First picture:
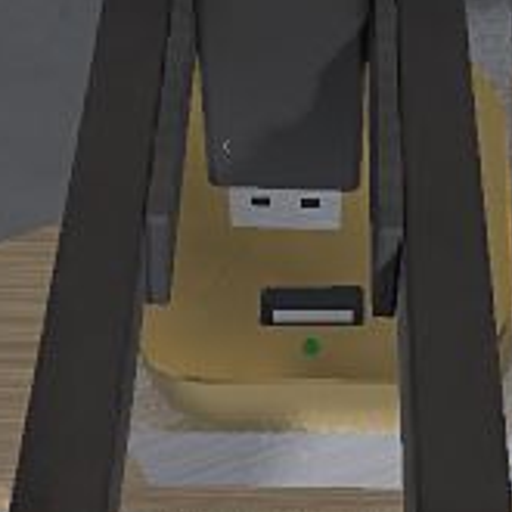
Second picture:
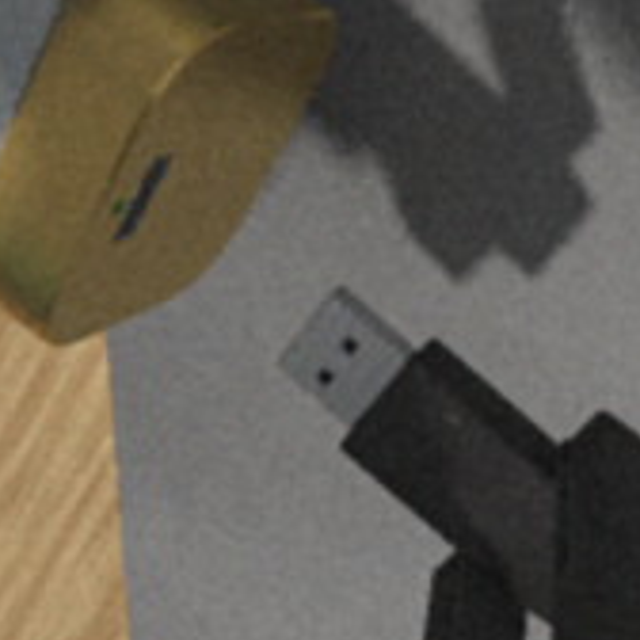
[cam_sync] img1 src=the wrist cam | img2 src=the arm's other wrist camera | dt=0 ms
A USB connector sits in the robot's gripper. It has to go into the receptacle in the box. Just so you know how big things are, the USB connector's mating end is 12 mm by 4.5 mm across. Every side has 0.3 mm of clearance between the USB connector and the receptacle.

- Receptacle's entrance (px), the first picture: (312, 305)
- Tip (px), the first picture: (286, 211)
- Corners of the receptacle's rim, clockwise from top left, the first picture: (261, 286), (364, 286), (364, 325), (259, 325)
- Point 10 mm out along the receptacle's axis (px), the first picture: (303, 270)
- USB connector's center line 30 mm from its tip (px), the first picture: (284, 50)
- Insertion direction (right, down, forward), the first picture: [0.16, 0.59, 0.80]
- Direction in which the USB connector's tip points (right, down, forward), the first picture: [0.05, 0.64, 0.77]
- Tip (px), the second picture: (307, 323)
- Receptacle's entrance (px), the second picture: (142, 198)
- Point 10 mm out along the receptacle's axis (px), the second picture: (207, 248)
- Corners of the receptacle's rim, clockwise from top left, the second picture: (152, 158), (174, 152), (132, 235), (109, 244)
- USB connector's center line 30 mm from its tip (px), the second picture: (499, 489)
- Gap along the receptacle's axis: 25.0 mm
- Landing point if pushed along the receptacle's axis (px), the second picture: (142, 197)
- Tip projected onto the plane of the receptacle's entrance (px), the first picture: (310, 305)
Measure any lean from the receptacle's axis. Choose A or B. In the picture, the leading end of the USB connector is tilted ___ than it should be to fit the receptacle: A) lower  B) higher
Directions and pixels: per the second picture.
B
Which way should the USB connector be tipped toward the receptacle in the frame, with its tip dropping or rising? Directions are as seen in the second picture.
dropping
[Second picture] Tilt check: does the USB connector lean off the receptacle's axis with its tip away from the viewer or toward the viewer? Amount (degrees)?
Toward, 6 degrees
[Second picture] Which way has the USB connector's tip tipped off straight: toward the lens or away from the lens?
Toward the lens, by 6°.
